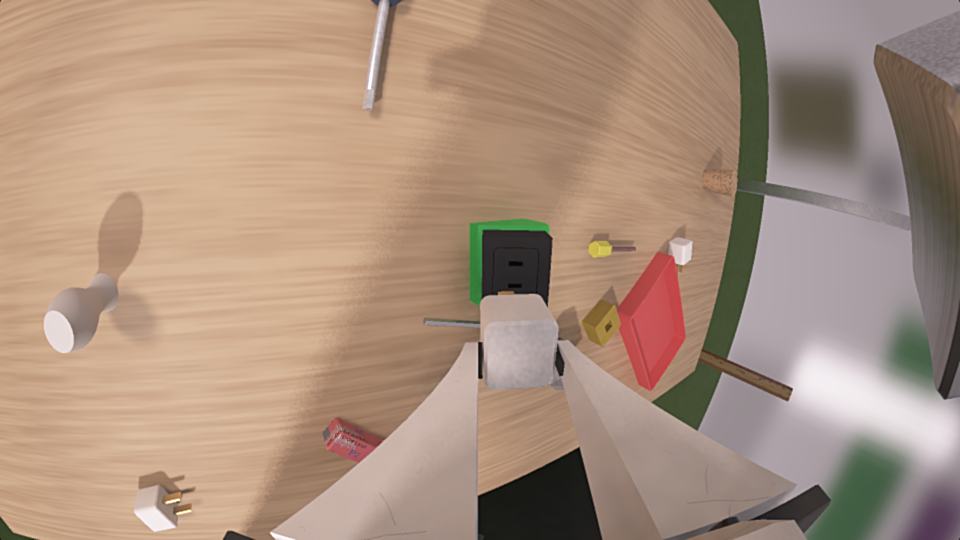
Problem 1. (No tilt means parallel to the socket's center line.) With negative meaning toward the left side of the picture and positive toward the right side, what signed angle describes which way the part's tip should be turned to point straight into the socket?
+3°
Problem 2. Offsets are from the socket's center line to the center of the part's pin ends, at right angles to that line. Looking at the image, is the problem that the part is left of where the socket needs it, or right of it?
It's left of it.
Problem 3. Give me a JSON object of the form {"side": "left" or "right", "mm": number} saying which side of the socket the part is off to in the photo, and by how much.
{"side": "left", "mm": 8.4}
